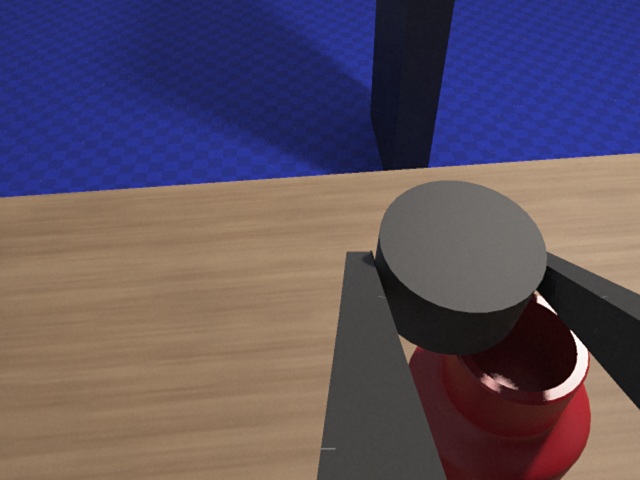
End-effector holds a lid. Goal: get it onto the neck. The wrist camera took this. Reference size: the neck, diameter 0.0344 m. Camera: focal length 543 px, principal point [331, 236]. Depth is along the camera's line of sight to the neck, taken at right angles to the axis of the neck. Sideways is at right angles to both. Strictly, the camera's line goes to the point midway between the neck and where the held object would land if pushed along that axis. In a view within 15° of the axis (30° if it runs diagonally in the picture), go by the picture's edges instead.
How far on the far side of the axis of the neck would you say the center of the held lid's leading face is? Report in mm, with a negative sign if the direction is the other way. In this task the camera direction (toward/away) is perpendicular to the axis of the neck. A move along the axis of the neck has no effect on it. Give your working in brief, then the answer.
Bottom at [445, 287], neck at [520, 340]
Gap along the axis ≈ 1.8 mm
Pushed straight on, it lands at [444, 291]
Its miss has a component of 20.3 px further from the camera
Scale that way ≈ 3.02 px/mm
Offset = 20.3 / 3.02 = 6.7 mm
So: 6.7

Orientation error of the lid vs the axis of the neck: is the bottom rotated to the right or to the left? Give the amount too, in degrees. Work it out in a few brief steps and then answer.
Bottom at [445, 287]
20 mm back along its center line: [461, 243]
If it were straight, that would be at [456, 238]
The difference has a component of 5.7 px to the right
At about 4.17 px/mm, that's 5.7 / 4.17 = 1.4 mm
Its top leans asin(1.4 / 20) = 4° that way, so its bottom points to the left
So: left, 4 degrees

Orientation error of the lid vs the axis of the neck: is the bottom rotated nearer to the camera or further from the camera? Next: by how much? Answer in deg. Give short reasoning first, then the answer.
If it were straight, the lid would be seen about 38° from end-on
It's seen about 35° from end-on
Its top leans 38 - 35 = 3° nearer to the camera, so its bottom points further from the camera
So: further, 3 degrees

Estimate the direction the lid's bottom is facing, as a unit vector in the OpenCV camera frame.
[-0.03, 0.62, 0.79]
